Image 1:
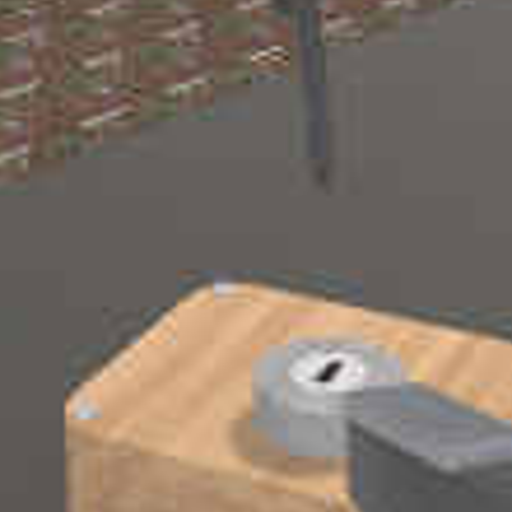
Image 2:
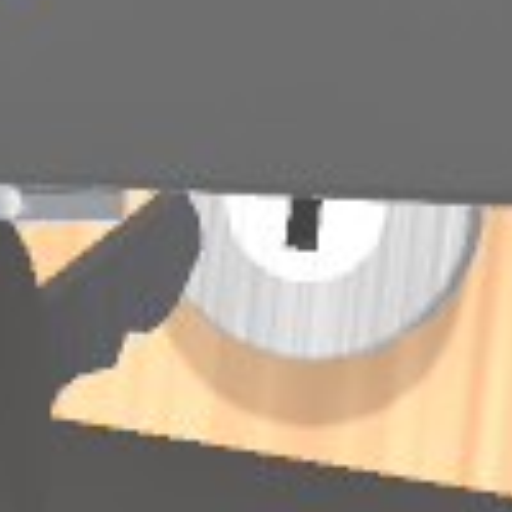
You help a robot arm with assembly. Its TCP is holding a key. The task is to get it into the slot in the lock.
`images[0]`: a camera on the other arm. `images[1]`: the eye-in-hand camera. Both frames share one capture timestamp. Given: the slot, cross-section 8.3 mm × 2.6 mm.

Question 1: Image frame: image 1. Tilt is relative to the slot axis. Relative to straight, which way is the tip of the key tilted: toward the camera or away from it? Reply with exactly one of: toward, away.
away
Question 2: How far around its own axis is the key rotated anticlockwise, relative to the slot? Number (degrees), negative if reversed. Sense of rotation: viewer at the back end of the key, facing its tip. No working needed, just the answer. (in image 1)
7
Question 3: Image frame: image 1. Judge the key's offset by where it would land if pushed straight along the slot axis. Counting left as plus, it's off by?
1.0 mm
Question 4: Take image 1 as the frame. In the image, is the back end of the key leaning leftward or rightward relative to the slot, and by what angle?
Leftward, 5°
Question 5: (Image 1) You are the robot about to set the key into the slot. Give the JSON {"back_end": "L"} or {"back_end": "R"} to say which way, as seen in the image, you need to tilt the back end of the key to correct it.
{"back_end": "R"}
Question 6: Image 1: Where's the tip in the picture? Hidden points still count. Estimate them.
[324, 183]
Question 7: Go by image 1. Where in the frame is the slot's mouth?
[329, 372]
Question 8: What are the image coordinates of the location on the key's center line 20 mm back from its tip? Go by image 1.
[314, 80]
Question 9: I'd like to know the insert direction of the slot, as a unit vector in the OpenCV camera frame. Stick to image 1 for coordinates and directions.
[-0.01, 0.97, 0.24]
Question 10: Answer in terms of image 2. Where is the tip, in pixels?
[188, 233]
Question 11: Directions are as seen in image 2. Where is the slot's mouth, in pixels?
[306, 200]
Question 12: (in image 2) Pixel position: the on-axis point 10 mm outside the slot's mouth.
[279, 206]
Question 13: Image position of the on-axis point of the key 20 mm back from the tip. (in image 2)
[98, 310]
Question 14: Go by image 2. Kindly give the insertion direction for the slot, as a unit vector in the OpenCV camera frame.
[0.38, -0.02, 0.93]
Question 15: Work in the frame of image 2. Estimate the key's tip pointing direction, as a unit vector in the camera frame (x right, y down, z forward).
[0.40, -0.20, 0.89]
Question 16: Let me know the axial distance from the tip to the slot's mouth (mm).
35.4
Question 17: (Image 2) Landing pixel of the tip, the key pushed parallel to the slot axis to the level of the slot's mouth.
[295, 207]
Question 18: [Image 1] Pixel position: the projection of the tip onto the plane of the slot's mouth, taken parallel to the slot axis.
[323, 373]
